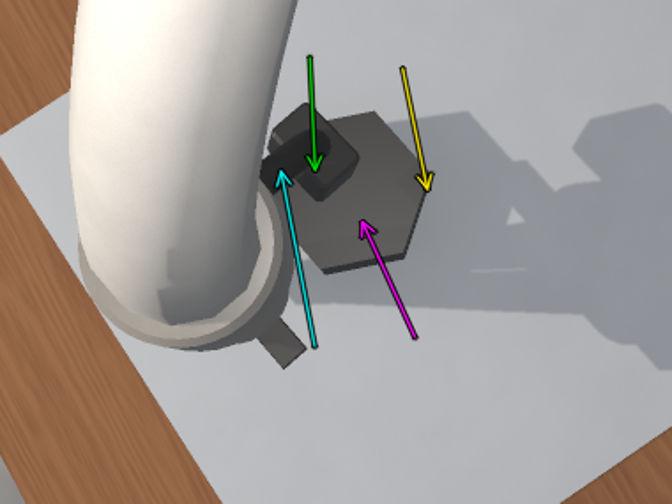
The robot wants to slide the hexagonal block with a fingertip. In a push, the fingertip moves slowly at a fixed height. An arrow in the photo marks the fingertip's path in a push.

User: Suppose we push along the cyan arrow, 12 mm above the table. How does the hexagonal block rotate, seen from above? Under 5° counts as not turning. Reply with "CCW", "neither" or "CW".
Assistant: CW
